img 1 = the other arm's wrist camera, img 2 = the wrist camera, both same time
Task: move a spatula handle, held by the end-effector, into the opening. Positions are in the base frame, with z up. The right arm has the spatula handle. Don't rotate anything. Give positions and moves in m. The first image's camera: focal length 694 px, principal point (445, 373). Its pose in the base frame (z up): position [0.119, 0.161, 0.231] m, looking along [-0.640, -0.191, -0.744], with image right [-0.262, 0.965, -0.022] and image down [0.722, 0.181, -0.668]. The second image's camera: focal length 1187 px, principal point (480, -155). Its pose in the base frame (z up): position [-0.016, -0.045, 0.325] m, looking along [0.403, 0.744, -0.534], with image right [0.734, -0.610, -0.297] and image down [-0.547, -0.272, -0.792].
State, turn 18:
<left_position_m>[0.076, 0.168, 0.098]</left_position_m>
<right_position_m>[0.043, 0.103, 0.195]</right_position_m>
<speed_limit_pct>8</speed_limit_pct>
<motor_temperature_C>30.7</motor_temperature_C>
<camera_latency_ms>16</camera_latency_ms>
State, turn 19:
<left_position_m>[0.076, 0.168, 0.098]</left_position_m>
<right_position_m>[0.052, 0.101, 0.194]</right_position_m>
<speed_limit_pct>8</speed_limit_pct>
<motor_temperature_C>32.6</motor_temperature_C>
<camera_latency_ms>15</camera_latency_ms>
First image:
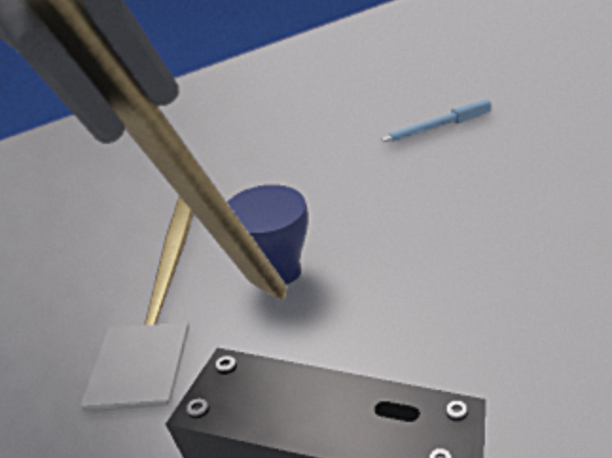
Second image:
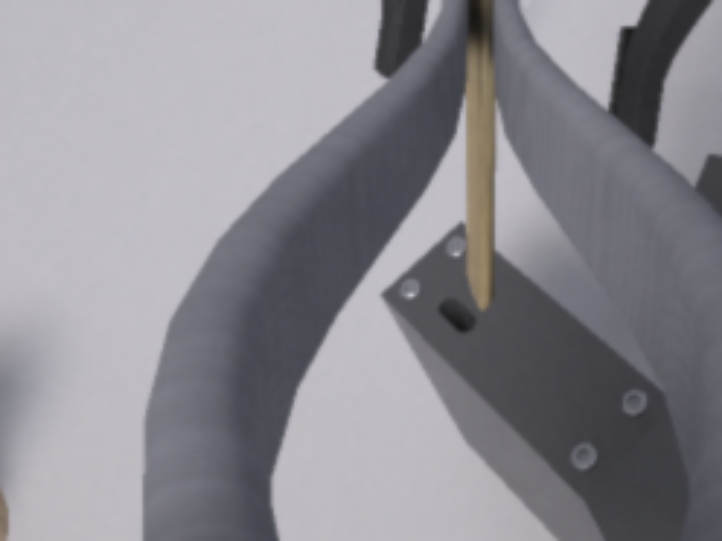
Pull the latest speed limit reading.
8%
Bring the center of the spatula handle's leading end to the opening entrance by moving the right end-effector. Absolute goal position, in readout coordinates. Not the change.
[0.053, 0.125, 0.164]
